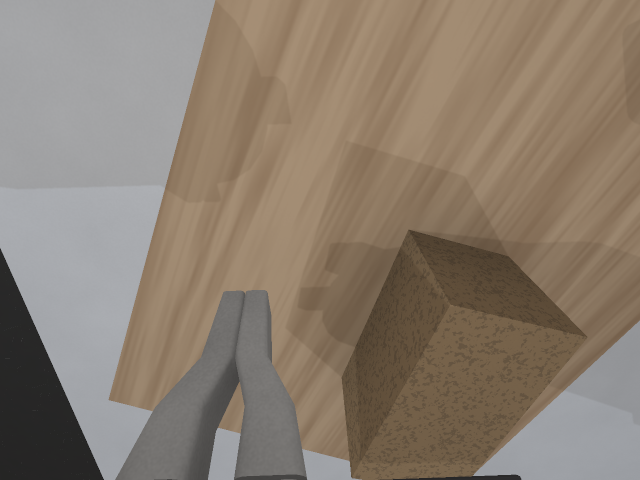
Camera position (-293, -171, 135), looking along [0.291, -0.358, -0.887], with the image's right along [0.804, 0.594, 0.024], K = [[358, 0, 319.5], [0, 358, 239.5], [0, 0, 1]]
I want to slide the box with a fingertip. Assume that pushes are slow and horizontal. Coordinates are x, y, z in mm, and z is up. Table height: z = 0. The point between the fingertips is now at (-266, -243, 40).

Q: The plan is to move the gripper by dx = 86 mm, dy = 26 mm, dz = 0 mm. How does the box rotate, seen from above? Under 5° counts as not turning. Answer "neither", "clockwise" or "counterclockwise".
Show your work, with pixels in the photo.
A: The push goes from (247, 305) to (482, 366).
In the photo, it goes mostly right.
The center of mass is at (433, 362). Projected to the push's height, it's at (444, 391).
The push's line passes above the center of mass.
Pushing right, above the center of mass, turns it clockwise.
Answer: clockwise

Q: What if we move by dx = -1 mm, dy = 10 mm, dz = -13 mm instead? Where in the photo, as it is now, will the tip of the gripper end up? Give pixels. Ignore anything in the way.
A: (264, 262)

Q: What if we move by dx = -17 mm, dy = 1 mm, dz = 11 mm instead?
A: (193, 300)

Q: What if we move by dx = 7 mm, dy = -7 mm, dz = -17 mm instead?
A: (260, 297)

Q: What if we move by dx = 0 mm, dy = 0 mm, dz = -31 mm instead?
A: (259, 257)
